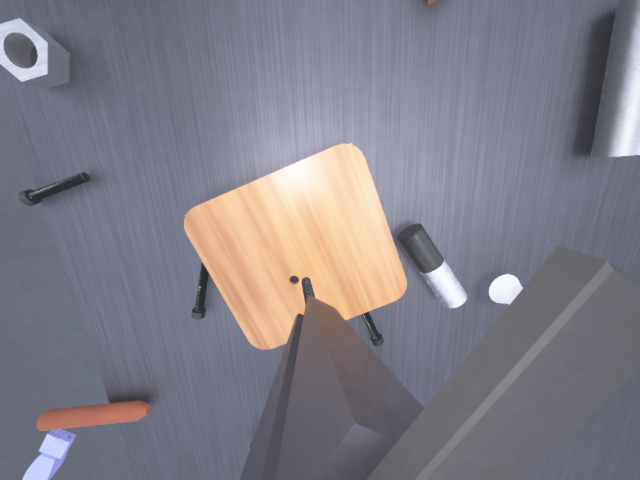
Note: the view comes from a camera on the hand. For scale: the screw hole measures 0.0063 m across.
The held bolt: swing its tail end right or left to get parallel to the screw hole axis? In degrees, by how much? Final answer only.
left, 6°
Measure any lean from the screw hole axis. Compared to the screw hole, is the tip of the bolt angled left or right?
Left.
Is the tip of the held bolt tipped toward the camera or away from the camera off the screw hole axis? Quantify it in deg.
toward, 2°
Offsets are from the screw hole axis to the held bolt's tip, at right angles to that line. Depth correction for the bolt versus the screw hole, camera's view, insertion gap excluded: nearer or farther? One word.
farther
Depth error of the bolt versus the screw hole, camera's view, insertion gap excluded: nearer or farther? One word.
nearer
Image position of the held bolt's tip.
[305, 281]
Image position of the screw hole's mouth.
[294, 280]
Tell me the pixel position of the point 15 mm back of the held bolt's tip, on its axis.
[308, 293]
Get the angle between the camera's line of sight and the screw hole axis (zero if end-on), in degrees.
24°
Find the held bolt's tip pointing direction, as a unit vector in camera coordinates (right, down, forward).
[-0.15, -0.31, 0.94]
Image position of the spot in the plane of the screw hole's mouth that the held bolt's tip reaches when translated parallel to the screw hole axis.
[305, 276]
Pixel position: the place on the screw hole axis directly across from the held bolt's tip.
[293, 284]
